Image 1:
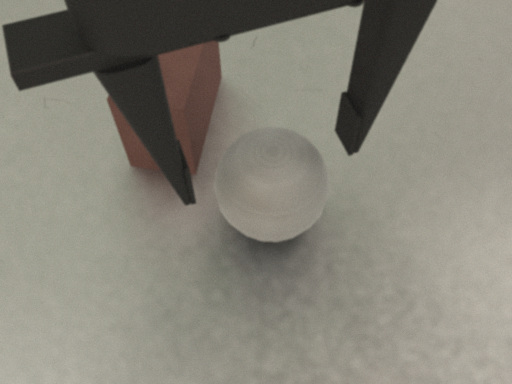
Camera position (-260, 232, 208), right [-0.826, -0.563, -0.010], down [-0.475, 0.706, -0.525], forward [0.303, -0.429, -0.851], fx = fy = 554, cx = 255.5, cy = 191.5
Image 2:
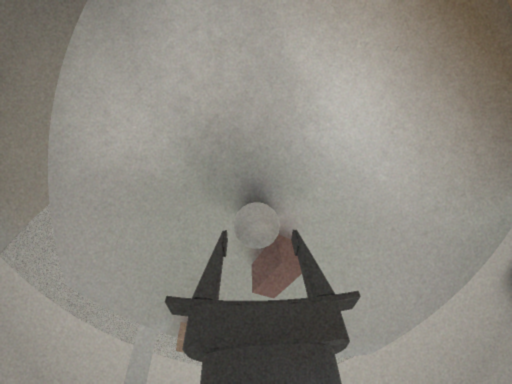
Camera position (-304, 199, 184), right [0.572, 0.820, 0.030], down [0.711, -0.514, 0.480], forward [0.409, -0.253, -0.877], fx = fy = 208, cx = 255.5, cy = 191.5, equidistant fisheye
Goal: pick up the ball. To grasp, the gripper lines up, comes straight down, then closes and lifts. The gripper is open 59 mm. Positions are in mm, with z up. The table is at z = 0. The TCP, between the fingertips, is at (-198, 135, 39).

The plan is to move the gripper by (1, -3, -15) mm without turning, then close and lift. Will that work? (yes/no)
yes

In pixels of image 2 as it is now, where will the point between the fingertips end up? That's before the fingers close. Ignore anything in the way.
(257, 227)

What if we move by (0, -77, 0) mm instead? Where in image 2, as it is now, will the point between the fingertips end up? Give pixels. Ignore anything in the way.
(199, 266)

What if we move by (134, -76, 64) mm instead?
(271, 355)

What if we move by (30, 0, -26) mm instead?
(274, 236)

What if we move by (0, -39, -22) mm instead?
(228, 237)

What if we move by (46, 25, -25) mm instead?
(300, 235)

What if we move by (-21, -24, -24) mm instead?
(226, 217)

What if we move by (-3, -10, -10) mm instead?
(249, 230)
